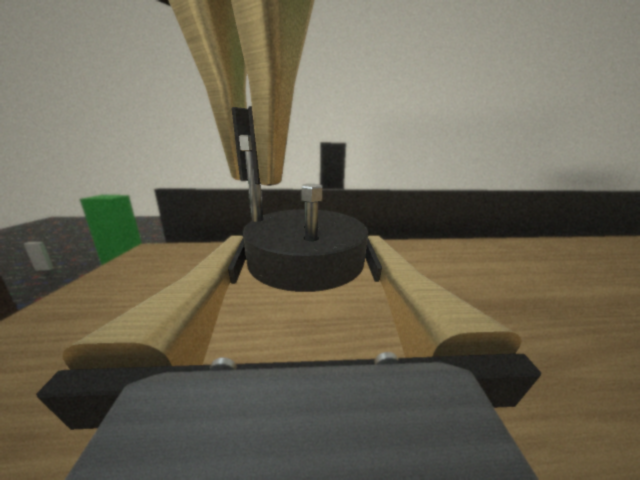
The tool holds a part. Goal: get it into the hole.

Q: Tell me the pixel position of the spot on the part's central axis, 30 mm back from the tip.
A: (251, 153)

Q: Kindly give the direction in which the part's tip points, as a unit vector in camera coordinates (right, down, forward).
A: [-0.03, 0.91, 0.42]

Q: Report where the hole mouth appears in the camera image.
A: (311, 227)

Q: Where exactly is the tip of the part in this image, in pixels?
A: (257, 219)

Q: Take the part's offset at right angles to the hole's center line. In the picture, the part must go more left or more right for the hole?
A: More right

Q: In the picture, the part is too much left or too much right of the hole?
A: Too much left

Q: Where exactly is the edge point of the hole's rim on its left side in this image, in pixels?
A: (303, 227)

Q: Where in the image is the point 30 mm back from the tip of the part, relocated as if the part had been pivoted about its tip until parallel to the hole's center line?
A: (251, 153)

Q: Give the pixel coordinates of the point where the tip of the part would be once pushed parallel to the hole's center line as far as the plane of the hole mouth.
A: (258, 224)

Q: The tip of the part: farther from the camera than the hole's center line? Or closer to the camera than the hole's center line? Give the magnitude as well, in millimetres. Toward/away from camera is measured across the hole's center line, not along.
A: farther, 6.7 mm

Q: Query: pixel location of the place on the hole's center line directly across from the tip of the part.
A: (311, 223)

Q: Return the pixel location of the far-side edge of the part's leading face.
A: (258, 218)

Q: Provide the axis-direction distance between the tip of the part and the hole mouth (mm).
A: 2.1 mm

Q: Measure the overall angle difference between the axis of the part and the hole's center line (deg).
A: 0°
